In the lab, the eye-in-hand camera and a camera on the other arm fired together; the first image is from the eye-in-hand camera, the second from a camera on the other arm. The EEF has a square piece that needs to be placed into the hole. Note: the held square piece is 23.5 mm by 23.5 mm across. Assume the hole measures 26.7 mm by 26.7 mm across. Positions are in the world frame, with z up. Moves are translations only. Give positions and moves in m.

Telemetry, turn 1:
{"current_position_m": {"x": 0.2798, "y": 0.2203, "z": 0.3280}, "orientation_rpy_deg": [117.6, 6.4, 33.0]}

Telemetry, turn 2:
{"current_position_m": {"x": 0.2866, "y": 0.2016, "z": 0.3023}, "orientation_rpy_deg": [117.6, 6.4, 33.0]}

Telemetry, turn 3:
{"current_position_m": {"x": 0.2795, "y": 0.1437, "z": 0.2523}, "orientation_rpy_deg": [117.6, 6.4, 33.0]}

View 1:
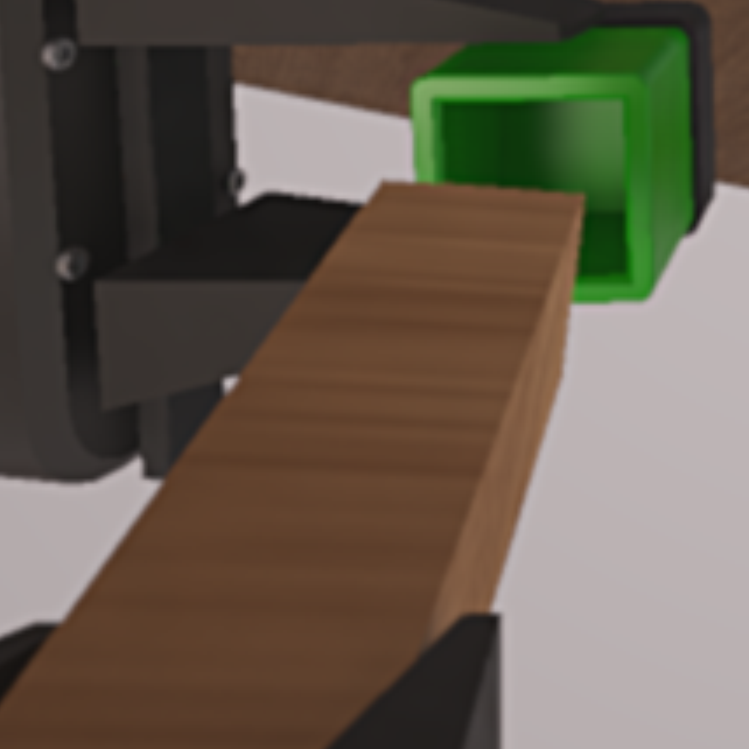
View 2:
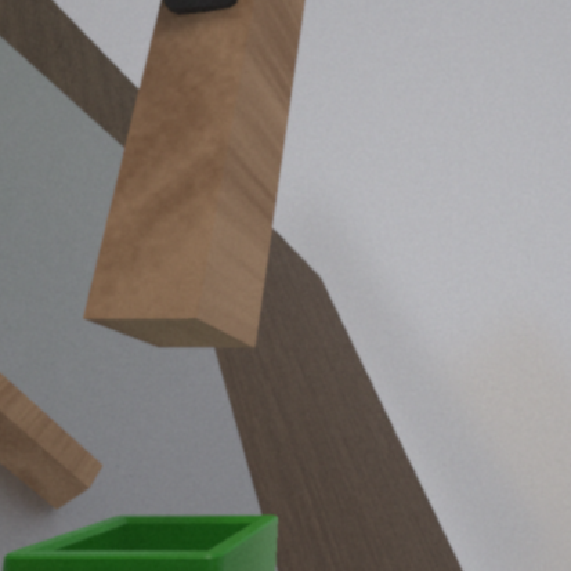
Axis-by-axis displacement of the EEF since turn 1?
{"x": -0.0003, "y": -0.0766, "z": -0.0757}

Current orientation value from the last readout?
[117.6, 6.4, 33.0]
